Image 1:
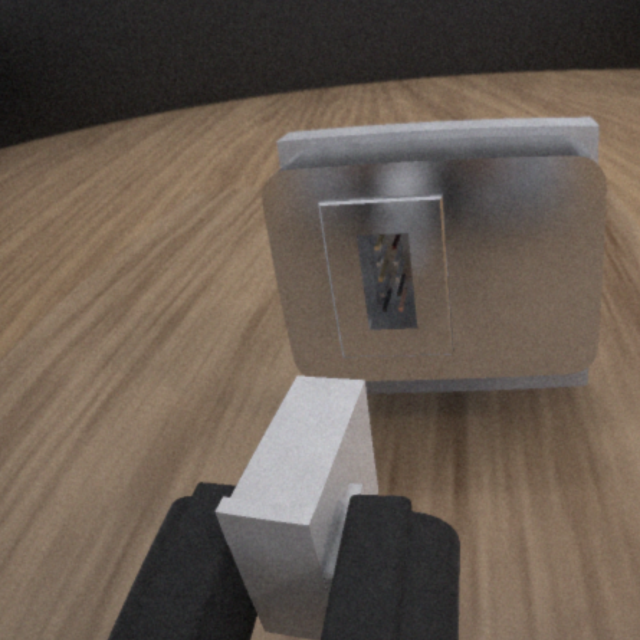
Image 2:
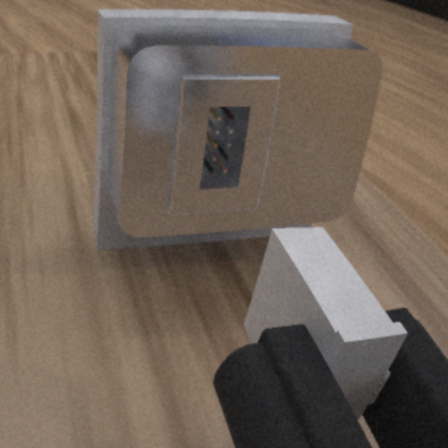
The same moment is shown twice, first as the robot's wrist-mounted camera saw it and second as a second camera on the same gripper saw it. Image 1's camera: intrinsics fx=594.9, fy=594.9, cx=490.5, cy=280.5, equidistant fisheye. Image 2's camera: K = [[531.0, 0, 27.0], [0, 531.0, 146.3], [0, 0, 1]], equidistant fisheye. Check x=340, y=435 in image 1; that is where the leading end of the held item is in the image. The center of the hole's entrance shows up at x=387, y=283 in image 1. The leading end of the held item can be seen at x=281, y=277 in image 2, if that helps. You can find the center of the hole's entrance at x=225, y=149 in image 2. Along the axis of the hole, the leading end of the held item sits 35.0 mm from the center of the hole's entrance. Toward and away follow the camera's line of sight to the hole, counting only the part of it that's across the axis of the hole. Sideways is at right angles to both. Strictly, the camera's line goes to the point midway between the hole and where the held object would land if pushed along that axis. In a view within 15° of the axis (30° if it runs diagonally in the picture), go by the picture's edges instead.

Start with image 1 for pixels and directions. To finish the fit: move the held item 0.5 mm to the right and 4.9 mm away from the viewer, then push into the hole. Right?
No. That move goes the wrong way. Swing the held item's rear end 4° to the right, pivoting on its leading end. Turn it 3° anticlockwise, as seen from its rear end. Move the held item 0.5 mm to the right and 4.9 mm toward the viewer. Then push it straight in.
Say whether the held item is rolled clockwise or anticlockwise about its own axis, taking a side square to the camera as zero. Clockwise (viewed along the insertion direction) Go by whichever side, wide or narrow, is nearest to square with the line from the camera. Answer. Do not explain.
anticlockwise
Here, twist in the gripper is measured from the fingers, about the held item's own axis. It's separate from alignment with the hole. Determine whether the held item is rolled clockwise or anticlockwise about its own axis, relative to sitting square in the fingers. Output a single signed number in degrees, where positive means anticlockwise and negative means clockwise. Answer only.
0
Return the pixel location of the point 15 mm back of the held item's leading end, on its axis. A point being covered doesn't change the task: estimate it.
x=307, y=519
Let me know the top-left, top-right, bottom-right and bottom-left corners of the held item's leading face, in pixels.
x=298, y=374, x=365, y=378, x=379, y=489, x=318, y=484
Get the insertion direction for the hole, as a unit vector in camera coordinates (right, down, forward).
[-0.02, -0.43, 0.90]
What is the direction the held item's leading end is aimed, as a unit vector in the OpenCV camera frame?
[0.04, -0.40, 0.92]
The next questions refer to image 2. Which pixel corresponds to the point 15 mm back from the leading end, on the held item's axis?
x=319, y=344
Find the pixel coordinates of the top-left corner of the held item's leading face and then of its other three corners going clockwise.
x=271, y=227, x=321, y=226, x=289, y=319, x=243, y=323
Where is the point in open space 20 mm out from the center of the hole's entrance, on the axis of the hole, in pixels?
x=264, y=200
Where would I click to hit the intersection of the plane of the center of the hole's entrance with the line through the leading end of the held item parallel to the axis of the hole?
x=212, y=168
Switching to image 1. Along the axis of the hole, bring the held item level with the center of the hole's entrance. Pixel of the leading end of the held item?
x=377, y=306
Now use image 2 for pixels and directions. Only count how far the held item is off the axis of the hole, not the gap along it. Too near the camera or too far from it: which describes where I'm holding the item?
Too far from it.
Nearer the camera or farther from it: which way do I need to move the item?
Nearer the camera.
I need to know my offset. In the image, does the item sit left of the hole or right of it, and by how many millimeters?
Left of it, 4.5 mm
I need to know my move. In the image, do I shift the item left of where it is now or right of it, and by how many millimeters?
Right of it, 4.5 mm
